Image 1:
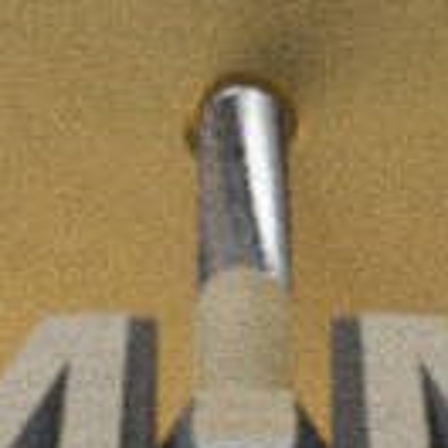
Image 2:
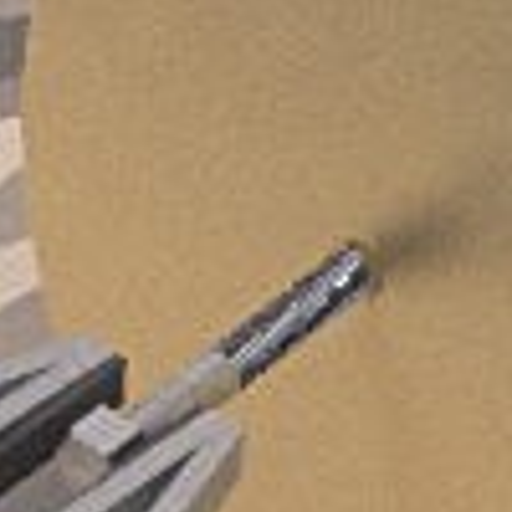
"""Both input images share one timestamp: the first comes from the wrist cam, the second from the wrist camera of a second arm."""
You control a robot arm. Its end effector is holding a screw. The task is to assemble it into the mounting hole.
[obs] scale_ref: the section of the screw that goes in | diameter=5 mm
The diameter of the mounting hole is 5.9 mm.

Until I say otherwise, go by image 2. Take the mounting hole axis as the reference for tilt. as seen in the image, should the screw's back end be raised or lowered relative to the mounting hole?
it should be raised.

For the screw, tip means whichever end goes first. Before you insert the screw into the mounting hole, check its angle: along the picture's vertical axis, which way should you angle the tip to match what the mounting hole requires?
Down
